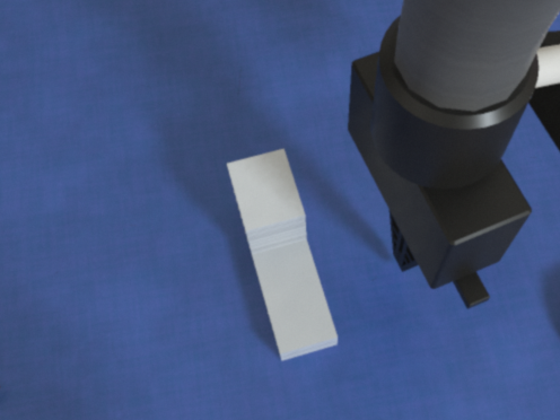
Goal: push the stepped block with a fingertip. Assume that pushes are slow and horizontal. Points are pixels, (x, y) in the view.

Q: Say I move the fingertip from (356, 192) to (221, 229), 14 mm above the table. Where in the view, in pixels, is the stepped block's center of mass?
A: (276, 237)

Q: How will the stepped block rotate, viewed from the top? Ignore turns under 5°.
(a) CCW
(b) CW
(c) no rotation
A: a
